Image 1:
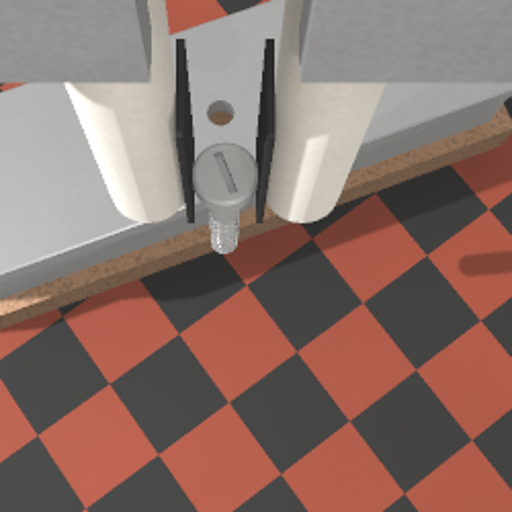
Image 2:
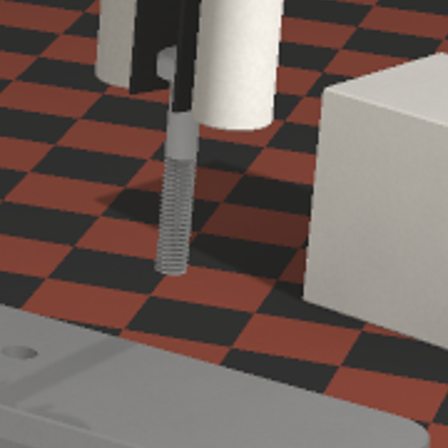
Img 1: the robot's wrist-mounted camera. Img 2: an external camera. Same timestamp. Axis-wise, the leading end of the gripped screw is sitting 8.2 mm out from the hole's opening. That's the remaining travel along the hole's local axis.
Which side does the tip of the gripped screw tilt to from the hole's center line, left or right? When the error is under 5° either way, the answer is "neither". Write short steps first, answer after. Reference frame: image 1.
Tip at (224,241)
30 mm back along its center line: (225,184)
If it were straight, that would be at (224,183)
The difference has a component of 1.1 px right
At about 6.82 px/mm, that's 1.1 / 6.82 = 0.2 mm
Its tail end leans asin(0.2 / 30) = 0° that way
So: neither

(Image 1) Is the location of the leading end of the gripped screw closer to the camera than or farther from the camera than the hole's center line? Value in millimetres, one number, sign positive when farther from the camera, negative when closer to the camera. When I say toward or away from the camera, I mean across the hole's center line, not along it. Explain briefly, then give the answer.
Image 1: tip at (224,241), hole at (220,113)
Image 2: tip at (170,270), hole at (19,352)
Let g be the gap along the axis, d the offset away from image 1's camera, and s the offset to the right in image 1
s ≈ 0.5 mm
In image 1 it looks -23.1 mm out along the axis: 0.43 g + 0.9 d = -23.1
In image 2 it looks 14.5 mm out along the axis: 0.94 g - 0.23 d + 0.27 s = 14.5
Solving: g = 8.1 mm, d = -29.5 mm
So: -29.5

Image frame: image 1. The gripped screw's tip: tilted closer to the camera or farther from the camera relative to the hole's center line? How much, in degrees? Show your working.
Tip at (224,241)
30 mm back along its center line: (225,184)
If it were straight, that would be at (224,183)
The difference has a component of 0.5 px closer to the camera
At about 6.43 px/mm, that's 0.5 / 6.43 = 0.1 mm
Its tail end leans asin(0.1 / 30) = 0° that way
So: 0°
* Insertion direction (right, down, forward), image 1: [0.00, 0.25, 0.97]
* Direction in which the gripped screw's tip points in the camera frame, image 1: [-0.01, 0.25, 0.97]
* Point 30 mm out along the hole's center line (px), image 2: (34,163)
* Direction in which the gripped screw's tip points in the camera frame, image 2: [-0.05, 0.96, 0.28]
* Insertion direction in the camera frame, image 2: [-0.05, 0.96, 0.28]
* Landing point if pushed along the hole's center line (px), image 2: (166,320)
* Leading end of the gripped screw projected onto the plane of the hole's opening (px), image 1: (224,253)

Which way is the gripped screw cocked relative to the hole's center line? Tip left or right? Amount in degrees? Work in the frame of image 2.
0°
